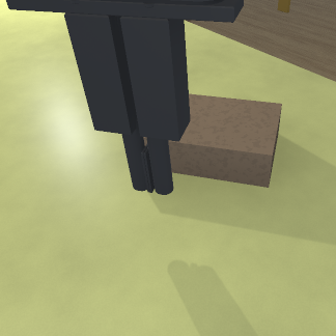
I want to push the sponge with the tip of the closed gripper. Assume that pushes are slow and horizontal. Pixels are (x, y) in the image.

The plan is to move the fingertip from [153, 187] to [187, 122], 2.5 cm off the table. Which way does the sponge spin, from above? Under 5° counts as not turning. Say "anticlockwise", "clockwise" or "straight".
clockwise
